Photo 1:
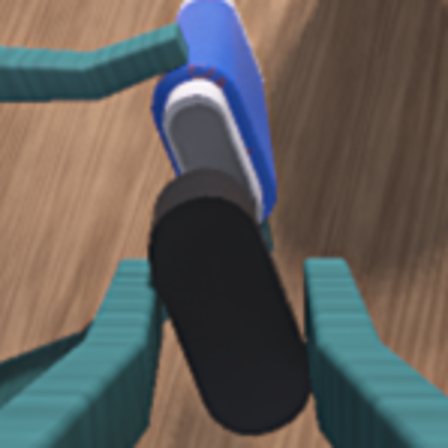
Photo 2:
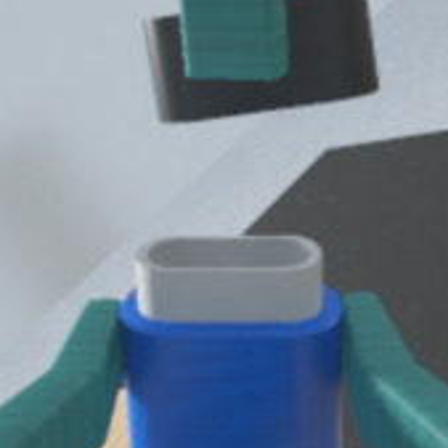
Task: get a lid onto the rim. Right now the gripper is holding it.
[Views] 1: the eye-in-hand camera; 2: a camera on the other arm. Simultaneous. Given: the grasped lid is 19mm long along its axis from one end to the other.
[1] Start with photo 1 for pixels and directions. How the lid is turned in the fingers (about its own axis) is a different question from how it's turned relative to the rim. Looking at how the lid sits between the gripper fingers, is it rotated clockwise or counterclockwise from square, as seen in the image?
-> Counterclockwise

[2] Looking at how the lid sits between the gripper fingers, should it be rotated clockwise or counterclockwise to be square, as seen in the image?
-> Clockwise

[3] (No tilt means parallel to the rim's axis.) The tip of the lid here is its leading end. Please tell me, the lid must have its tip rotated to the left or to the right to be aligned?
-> To the right.

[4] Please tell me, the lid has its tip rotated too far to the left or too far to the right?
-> Too far to the left.

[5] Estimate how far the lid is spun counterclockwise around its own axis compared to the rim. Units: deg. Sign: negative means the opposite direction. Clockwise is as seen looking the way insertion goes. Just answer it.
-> 0

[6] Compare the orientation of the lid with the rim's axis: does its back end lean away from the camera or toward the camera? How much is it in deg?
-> Toward, 9 degrees

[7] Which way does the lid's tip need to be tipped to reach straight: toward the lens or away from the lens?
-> Toward the lens, by 9°.

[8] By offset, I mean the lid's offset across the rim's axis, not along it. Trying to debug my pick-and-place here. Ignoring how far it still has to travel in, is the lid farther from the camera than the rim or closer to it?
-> Farther

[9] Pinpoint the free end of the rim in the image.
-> x=213, y=169

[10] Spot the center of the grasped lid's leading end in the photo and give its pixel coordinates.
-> x=224, y=272

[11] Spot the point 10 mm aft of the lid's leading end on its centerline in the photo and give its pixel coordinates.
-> x=227, y=294

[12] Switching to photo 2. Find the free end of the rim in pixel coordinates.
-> x=227, y=252

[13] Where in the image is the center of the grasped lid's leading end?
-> x=268, y=104

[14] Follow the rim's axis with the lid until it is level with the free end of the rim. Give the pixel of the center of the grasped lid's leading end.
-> x=271, y=252

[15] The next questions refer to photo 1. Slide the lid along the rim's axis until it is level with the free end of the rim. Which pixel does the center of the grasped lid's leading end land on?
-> x=225, y=203

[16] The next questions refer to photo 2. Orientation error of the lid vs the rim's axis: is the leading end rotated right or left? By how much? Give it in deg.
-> Right, 7 degrees

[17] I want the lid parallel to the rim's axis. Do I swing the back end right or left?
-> Right
